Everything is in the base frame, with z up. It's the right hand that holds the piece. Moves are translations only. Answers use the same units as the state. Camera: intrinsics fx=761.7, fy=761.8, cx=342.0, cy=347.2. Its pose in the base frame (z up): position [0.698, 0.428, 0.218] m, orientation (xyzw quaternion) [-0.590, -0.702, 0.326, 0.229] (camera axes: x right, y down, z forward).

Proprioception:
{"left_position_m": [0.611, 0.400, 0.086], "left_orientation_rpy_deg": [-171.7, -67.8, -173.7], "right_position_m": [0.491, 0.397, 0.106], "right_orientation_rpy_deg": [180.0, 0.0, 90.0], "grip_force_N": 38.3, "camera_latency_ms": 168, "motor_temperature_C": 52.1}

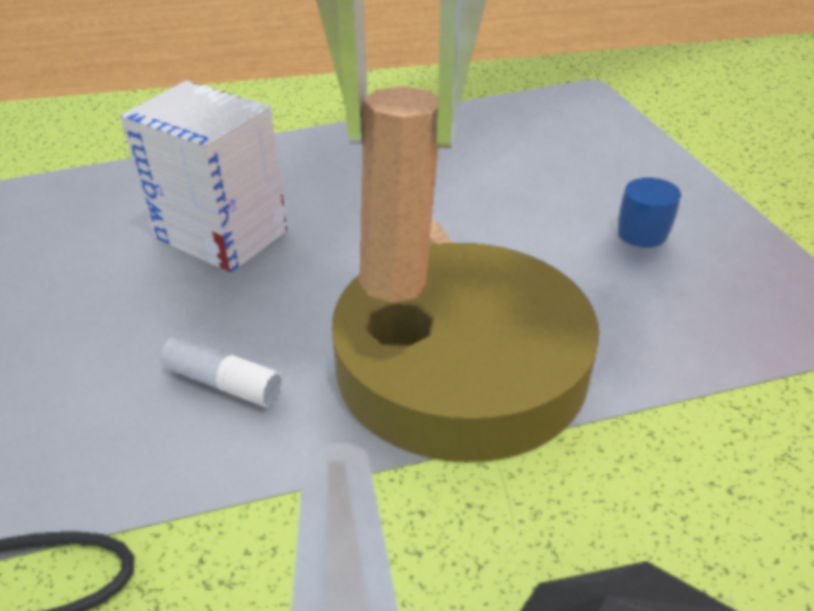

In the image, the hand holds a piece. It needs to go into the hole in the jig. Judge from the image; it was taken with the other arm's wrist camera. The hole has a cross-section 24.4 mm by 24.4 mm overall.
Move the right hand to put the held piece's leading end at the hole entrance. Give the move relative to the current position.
[-0.014, 0.000, -0.031]

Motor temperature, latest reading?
52.1 C
